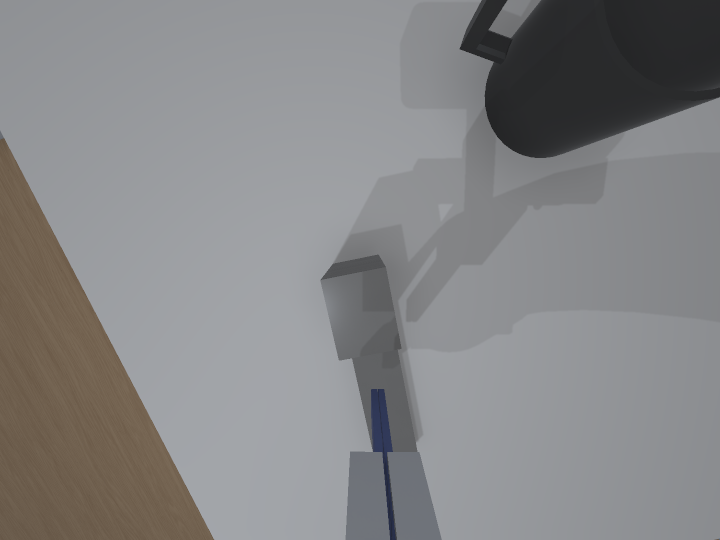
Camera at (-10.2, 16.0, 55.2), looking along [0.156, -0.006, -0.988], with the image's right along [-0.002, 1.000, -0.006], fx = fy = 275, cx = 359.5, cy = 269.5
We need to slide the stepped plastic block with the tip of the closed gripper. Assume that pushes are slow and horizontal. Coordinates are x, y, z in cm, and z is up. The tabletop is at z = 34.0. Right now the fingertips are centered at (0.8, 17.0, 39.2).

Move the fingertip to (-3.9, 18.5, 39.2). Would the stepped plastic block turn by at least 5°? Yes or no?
Yes

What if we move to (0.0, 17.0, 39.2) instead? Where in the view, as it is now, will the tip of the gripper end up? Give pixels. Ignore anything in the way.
(377, 389)

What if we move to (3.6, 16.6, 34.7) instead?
(368, 397)

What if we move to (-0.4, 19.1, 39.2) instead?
(411, 383)

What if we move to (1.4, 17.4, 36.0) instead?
(380, 382)

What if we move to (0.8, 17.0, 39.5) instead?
(377, 403)

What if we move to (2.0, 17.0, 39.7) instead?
(377, 423)

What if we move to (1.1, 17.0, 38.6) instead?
(377, 399)
